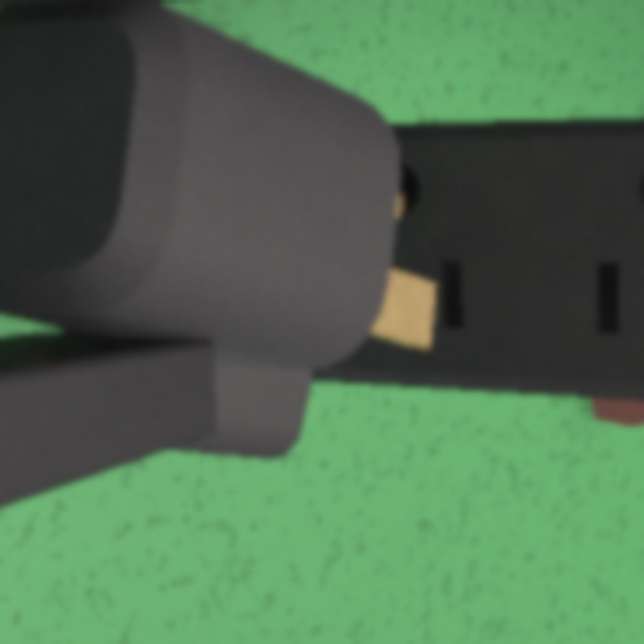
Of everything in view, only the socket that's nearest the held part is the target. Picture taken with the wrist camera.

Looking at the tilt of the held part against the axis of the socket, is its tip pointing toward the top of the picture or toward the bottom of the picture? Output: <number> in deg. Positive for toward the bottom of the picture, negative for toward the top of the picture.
14
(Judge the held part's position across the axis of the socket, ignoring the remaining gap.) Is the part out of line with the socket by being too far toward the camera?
Yes
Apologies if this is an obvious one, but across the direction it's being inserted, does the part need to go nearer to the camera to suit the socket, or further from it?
further
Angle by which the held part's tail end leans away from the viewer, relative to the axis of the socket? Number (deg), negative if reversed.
1
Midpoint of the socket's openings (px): (398, 244)
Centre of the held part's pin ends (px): (377, 264)
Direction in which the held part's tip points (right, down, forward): [0.57, 0.22, 0.79]
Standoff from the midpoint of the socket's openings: 10 mm
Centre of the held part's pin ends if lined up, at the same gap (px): (350, 249)
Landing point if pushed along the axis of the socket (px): (424, 258)
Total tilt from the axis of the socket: 14°
